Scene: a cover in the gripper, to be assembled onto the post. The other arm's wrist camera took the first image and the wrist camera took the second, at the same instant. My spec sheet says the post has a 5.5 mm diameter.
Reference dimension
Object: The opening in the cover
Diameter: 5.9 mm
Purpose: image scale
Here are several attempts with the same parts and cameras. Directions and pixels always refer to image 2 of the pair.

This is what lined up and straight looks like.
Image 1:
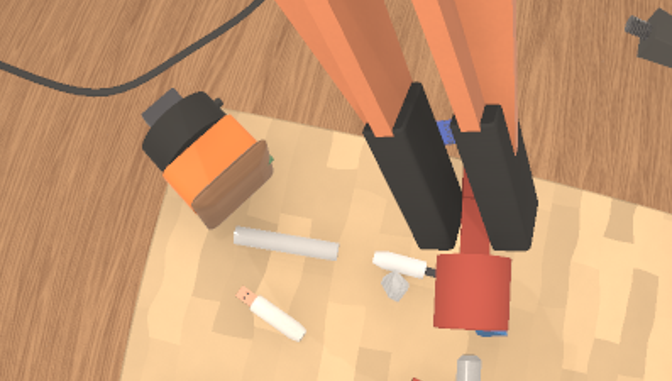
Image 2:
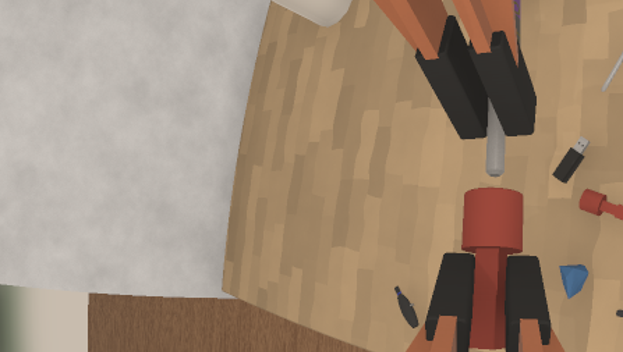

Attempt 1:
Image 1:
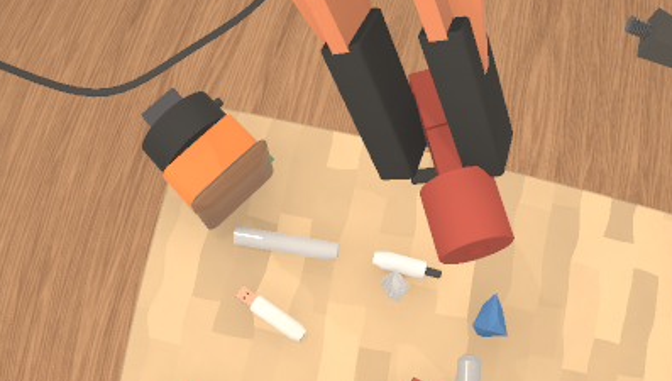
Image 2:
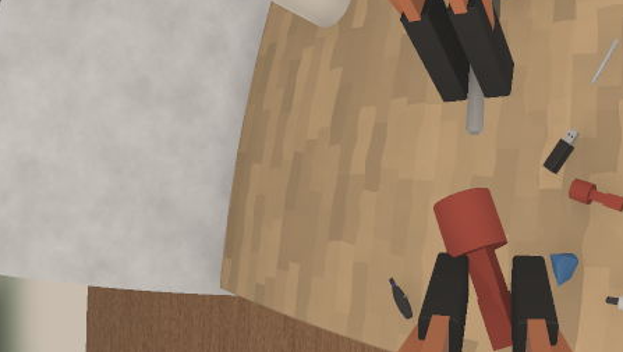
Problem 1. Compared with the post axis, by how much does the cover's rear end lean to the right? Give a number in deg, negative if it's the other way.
21

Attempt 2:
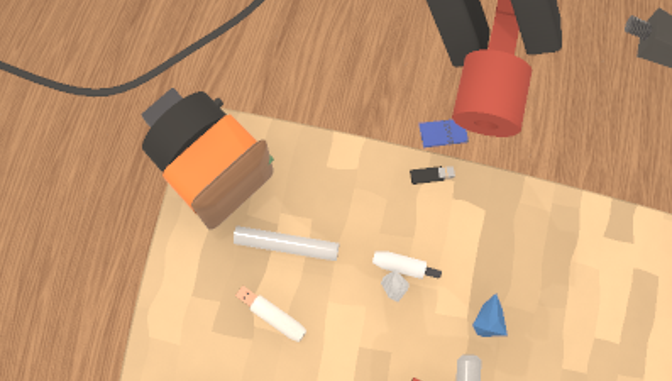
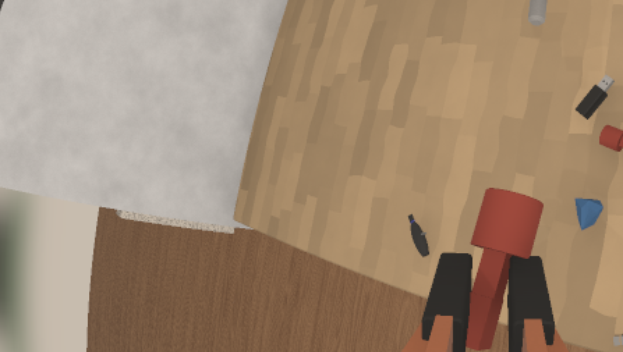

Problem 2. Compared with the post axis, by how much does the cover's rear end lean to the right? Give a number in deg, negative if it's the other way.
-8

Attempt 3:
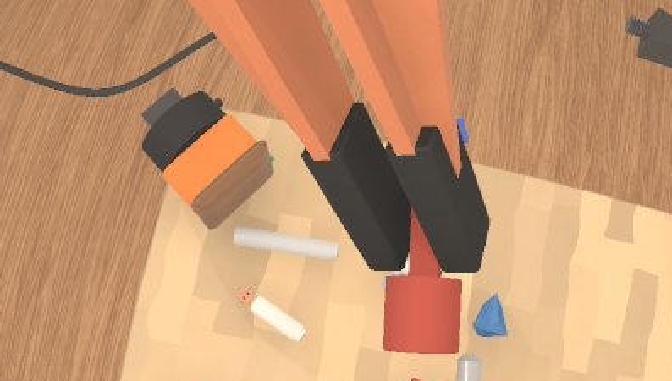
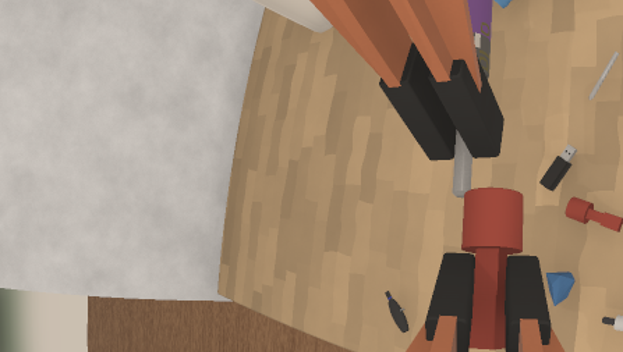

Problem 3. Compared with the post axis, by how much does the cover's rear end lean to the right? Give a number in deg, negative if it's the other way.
0
